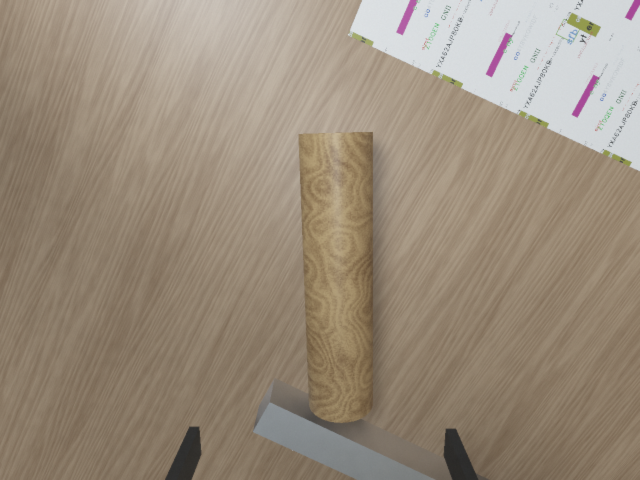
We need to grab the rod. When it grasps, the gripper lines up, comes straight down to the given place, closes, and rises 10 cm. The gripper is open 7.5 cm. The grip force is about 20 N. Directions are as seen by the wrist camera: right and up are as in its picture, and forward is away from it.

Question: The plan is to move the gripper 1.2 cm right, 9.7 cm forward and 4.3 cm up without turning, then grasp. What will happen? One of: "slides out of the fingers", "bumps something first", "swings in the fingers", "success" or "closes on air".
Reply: success
